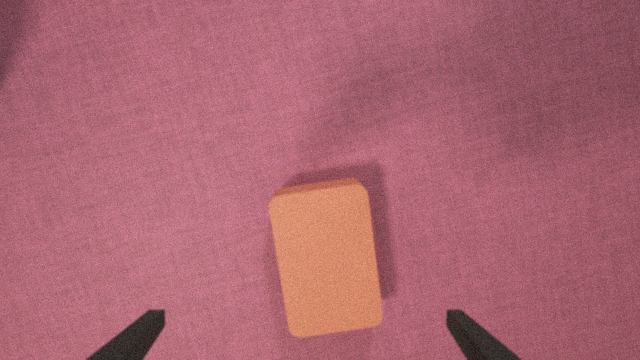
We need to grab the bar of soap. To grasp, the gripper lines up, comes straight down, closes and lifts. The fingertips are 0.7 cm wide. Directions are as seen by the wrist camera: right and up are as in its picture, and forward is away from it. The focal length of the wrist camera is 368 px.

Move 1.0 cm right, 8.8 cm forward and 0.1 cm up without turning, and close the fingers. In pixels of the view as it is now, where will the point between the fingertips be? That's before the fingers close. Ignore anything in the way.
(329, 260)

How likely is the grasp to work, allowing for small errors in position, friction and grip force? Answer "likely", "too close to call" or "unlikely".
too close to call

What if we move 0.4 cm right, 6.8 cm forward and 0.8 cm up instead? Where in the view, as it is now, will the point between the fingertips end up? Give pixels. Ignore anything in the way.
(318, 254)

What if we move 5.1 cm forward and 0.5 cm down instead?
(311, 286)

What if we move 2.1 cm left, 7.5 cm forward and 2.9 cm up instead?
(274, 213)
